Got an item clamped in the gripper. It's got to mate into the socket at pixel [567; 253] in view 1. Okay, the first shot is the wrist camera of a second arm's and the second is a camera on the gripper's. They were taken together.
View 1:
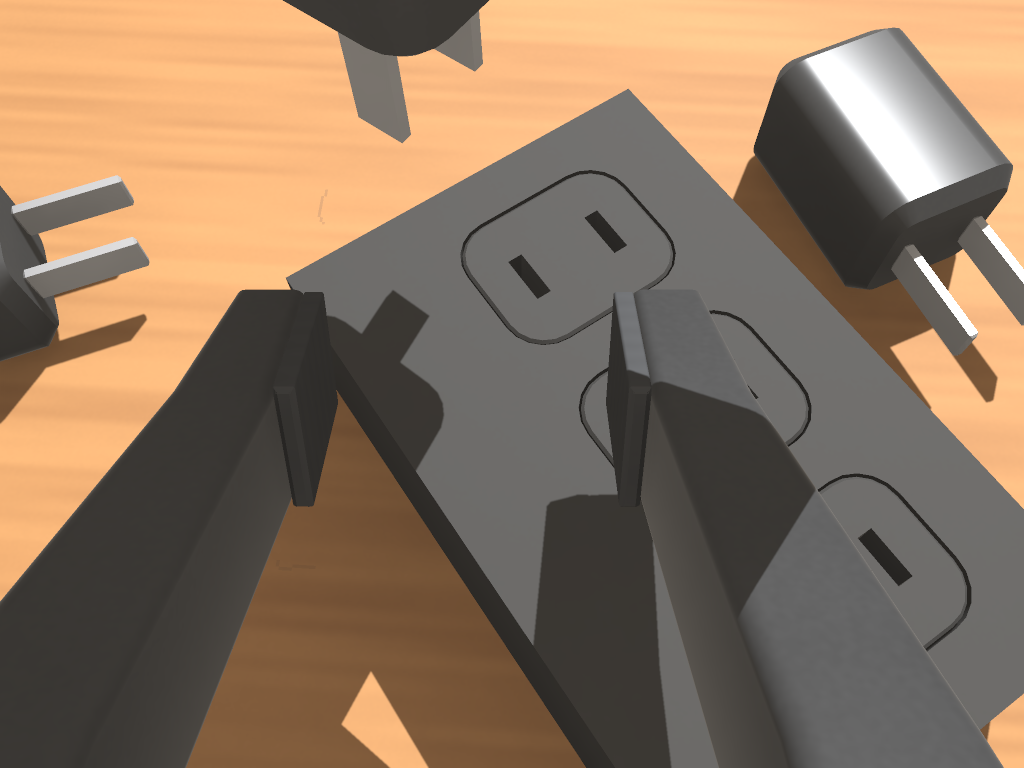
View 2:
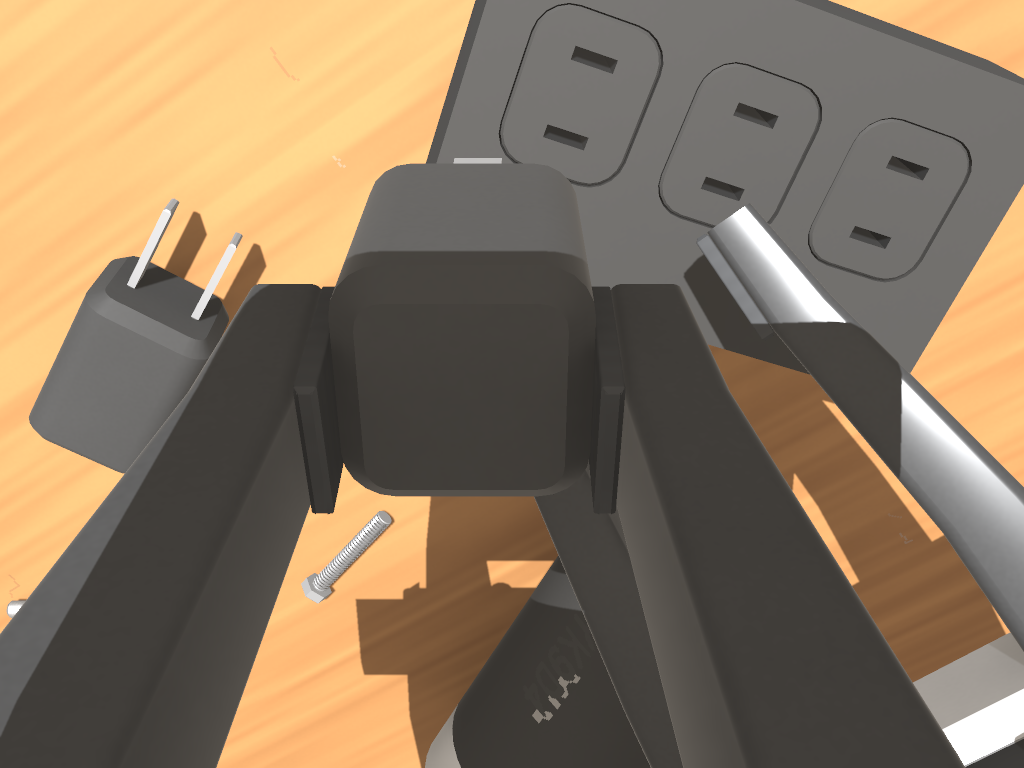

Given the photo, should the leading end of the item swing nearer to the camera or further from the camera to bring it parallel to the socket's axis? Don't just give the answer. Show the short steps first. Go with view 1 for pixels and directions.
If it were straight, the item would be seen about 42° from end-on
It's seen about 44° from end-on
Its back end leans 44 - 42 = 2° further from the camera, so its leading end points nearer to the camera
Answer: further
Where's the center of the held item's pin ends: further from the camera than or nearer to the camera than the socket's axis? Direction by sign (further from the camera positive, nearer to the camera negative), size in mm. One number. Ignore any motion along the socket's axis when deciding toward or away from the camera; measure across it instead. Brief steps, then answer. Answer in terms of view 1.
View 1: leading end at (422, 92), socket at (567, 253)
View 2: leading end at (479, 208), socket at (579, 99)
Let g be the gap along the axis, d the offset away from view 1's camera, and s the offset to the right in view 1
s ≈ -17.2 mm
In view 1 it looks 16.7 mm out along the axis: 0.54 g + 0.84 d + 0.1 s = 16.7
In view 2 it looks 8.5 mm out along the axis: 0.26 g - 0.92 d - 0.29 s = 8.5
Solving: g = 27.8 mm, d = 4.0 mm
Answer: 4.0
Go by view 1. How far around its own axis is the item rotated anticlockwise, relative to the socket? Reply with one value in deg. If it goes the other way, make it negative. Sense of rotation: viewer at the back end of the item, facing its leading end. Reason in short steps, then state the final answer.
Across its leading end, its midline runs from (380, 132) to (461, 54)
Matched to the socket, that would run from (367, 120) to (475, 64)
So it's rolled about 19° anticlockwise
Answer: 19
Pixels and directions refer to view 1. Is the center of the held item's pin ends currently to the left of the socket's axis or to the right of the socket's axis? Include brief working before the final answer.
Leading end at (422, 92), socket at (567, 253)
Gap along the axis ≈ 27.6 mm
Pushed straight in, it lands at (440, 231)
Its miss has a component of 126.2 px to the left
Scale that way ≈ 7.32 px/mm
Offset = 126.2 / 7.32 = 17.2 mm
Answer: left
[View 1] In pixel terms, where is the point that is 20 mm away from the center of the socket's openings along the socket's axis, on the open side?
(575, 160)
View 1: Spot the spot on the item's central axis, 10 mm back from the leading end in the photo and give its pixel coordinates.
(411, 22)
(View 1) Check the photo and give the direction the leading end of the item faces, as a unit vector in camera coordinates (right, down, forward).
[0.03, 0.45, 0.89]
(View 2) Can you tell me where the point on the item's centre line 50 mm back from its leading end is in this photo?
(464, 386)
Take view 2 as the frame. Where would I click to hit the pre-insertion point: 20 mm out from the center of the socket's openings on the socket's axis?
(592, 136)
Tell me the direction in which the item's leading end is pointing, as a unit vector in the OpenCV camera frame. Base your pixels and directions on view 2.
[0.00, -0.49, 0.87]
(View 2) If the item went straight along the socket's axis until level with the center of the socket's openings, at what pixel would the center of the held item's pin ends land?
(478, 147)
